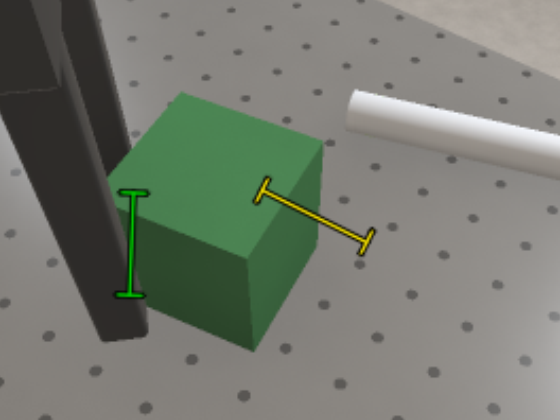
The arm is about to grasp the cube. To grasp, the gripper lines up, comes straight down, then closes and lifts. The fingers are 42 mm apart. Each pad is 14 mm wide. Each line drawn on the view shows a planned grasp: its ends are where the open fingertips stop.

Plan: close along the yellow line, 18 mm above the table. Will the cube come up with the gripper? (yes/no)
no
